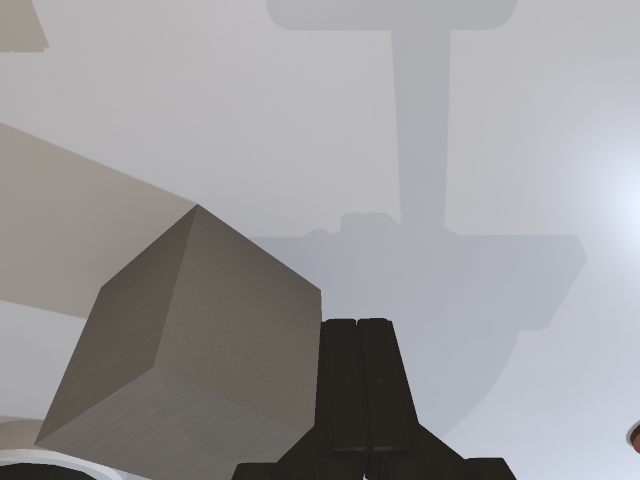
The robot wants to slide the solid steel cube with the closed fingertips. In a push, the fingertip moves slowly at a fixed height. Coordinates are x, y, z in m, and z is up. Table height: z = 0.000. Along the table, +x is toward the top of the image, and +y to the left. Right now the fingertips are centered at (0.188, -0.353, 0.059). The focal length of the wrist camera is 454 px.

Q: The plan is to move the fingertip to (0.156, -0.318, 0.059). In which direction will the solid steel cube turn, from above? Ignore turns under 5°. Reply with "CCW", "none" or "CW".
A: none

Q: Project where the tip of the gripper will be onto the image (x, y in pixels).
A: (235, 400)

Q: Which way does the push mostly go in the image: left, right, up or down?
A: left

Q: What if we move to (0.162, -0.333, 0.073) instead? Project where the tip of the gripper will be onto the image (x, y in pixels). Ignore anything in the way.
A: (281, 439)

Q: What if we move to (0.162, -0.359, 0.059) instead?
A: (372, 387)
